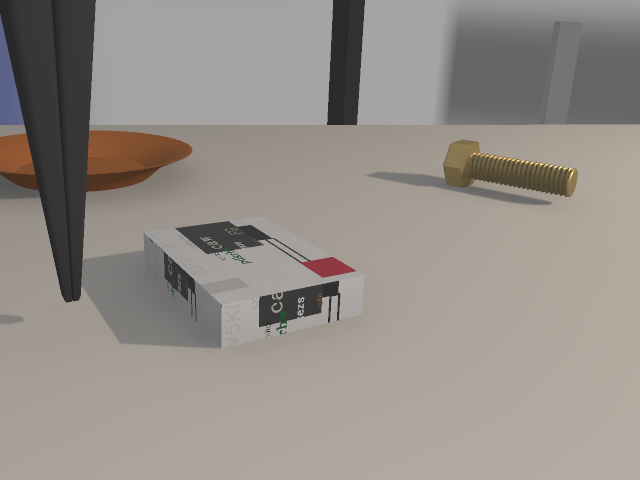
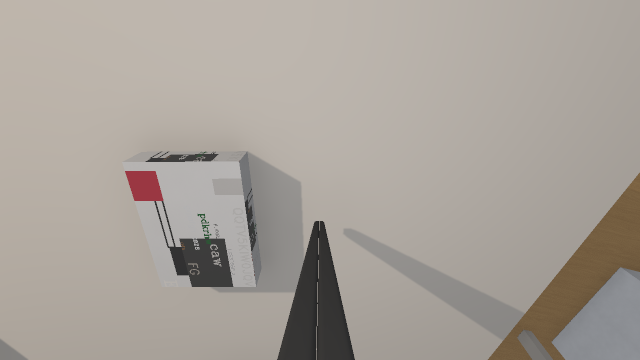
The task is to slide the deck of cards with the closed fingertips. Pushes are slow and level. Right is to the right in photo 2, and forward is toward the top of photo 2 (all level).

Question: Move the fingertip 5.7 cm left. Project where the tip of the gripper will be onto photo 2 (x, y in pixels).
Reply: (223, 223)

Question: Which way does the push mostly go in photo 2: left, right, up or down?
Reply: left

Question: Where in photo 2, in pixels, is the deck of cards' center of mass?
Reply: (202, 223)

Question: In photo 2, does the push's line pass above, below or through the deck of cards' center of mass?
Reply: Through it

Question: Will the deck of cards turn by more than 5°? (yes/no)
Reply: no

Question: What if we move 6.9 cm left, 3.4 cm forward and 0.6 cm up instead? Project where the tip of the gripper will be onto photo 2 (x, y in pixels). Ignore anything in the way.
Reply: (189, 174)

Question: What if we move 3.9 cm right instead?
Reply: (384, 224)

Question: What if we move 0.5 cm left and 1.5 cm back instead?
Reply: (311, 244)

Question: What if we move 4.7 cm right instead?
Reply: (399, 224)
